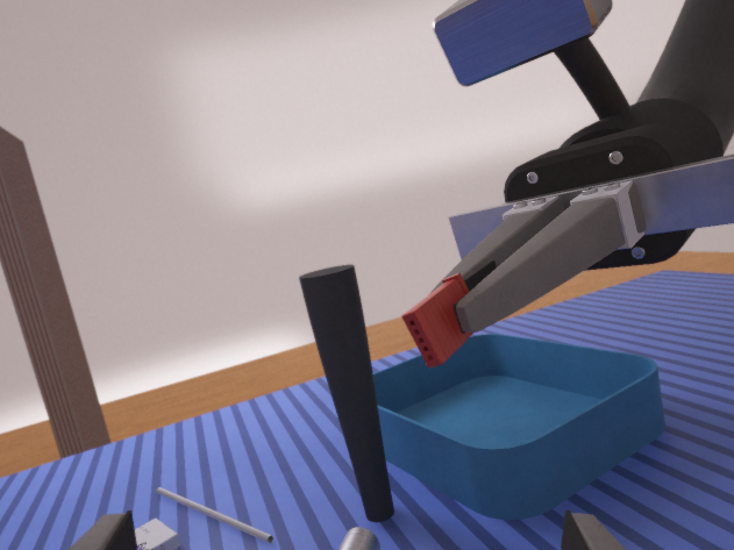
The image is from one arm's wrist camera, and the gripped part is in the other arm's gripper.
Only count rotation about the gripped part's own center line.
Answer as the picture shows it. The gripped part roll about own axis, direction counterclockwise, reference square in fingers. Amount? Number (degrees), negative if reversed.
11
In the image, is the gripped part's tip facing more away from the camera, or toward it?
Toward
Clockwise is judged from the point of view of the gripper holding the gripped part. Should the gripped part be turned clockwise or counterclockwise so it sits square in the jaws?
Counterclockwise
